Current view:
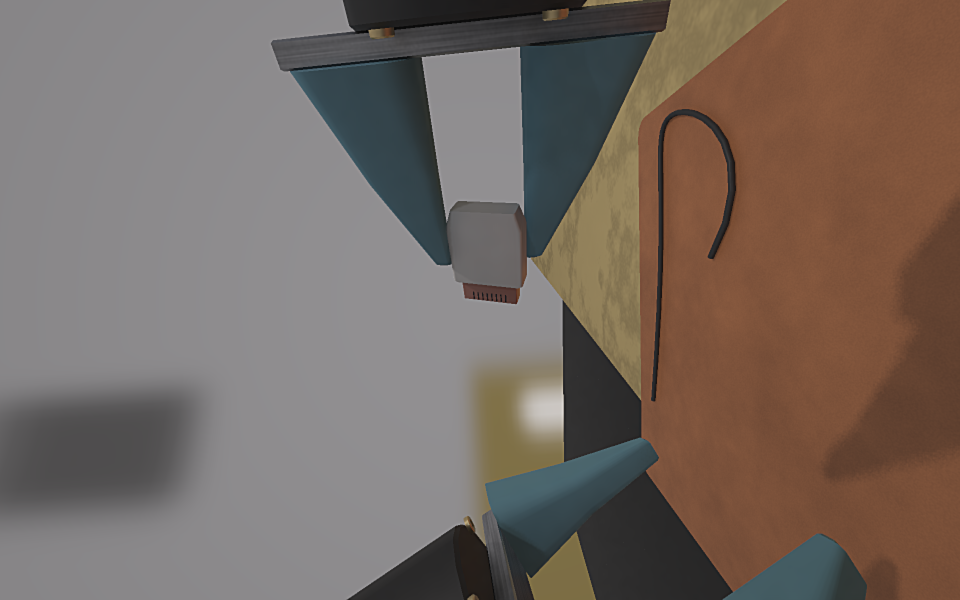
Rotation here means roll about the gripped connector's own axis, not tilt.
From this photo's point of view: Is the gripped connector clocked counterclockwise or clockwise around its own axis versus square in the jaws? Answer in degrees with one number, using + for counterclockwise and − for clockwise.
-18.4
